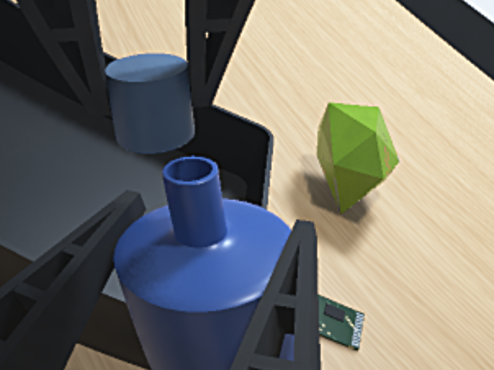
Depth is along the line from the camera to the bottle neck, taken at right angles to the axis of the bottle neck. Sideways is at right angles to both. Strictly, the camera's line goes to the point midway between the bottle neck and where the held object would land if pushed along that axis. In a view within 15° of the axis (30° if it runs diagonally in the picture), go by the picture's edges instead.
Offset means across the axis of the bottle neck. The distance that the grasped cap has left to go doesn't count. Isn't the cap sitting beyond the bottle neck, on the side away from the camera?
No
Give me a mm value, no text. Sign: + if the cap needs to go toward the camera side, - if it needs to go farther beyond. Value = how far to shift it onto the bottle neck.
-2
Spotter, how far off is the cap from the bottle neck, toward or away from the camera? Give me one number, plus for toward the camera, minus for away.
+2 mm
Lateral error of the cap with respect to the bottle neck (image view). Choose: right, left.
Left
